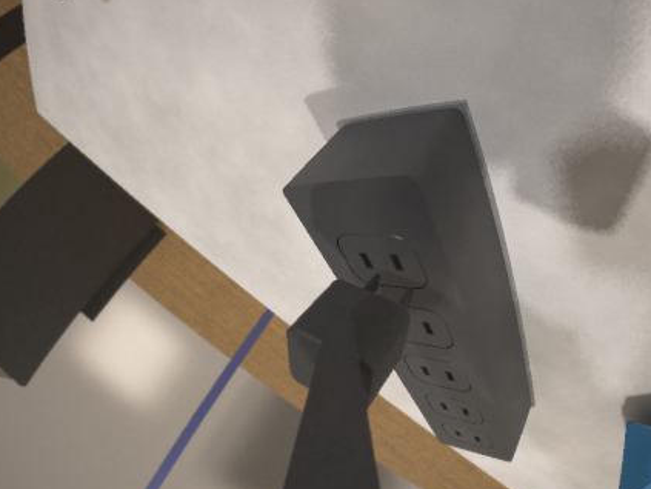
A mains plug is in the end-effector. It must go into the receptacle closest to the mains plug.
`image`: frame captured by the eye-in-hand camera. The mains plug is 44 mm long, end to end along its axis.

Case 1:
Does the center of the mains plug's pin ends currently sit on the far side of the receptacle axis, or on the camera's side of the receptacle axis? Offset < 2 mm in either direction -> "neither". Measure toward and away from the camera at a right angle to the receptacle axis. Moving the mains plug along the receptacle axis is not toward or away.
neither

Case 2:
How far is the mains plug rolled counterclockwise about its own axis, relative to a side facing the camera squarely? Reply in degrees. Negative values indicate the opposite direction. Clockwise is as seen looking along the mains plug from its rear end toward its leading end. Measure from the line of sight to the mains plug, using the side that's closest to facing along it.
21.1

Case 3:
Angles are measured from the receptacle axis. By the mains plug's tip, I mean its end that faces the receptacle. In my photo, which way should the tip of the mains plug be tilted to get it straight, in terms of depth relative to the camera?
Toward the camera

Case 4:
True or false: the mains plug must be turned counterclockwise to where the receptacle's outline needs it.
True
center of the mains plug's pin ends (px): (394,286)
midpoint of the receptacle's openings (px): (381,262)
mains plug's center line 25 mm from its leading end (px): (358,332)
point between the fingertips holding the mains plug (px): (346,341)
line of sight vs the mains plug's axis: 44.6°
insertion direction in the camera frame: [0.46, -0.76, 0.45]
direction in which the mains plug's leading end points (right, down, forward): [0.49, -0.60, 0.64]
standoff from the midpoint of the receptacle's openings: 5.3 mm
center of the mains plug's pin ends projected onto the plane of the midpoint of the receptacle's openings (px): (400,275)
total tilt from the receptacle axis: 14.2°
